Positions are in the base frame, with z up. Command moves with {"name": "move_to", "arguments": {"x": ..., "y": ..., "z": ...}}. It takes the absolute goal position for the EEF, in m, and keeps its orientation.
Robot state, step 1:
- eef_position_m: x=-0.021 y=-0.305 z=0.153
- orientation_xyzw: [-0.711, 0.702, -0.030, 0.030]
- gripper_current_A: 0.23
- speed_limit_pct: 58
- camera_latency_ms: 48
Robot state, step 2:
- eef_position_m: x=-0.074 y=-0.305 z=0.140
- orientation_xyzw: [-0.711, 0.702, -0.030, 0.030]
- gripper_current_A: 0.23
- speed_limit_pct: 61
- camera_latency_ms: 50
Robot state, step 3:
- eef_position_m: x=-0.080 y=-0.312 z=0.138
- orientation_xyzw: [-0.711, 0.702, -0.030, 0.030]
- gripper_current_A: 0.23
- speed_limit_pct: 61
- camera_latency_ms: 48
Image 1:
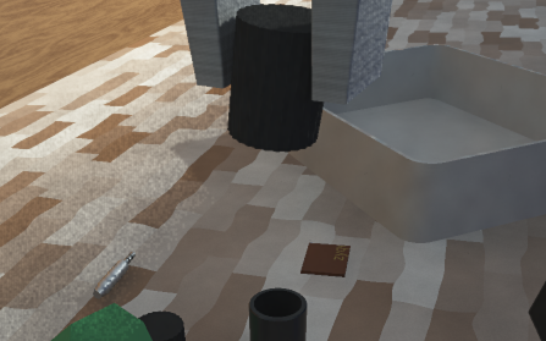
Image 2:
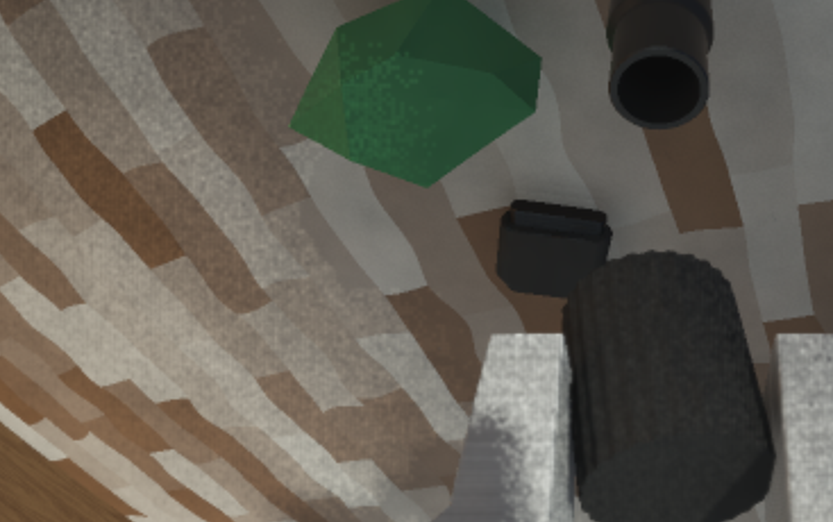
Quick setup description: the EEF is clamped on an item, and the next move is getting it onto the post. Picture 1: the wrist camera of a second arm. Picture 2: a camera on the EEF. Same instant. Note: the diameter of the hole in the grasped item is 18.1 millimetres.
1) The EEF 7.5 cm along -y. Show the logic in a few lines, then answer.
Now at x=-0.080 y=-0.312 z=0.138
Move by x=0.000 y=-0.075 z=0.000
x: -0.080 + 0.000 = -0.080
y: -0.312 - 0.075 = -0.387
z: 0.138 + 0.000 = 0.138
=> {"name": "move_to", "arguments": {"x": -0.080, "y": -0.387, "z": 0.138}}

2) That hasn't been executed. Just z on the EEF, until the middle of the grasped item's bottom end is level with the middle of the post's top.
{"name": "move_to", "arguments": {"x": -0.080, "y": -0.312, "z": 0.086}}
